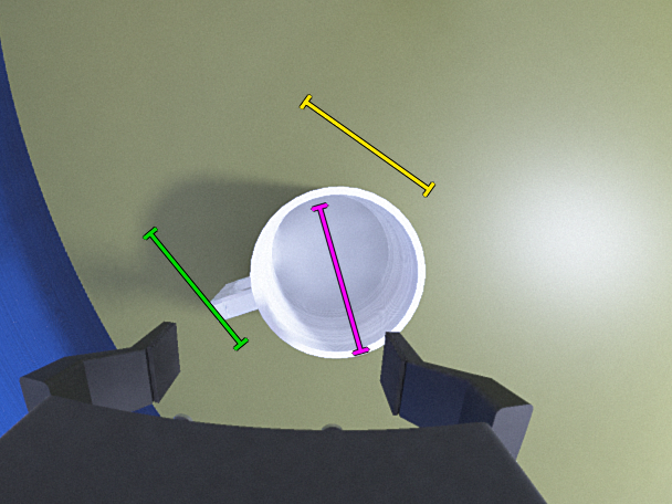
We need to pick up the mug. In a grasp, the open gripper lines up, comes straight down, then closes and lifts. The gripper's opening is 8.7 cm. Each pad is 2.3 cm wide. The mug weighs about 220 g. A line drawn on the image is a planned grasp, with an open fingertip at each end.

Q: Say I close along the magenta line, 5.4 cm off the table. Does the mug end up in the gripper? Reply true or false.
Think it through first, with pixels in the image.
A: Open fingertips: (319, 207) and (360, 351)
Way in: a finger hits the mug at (341, 195).
Answer: false
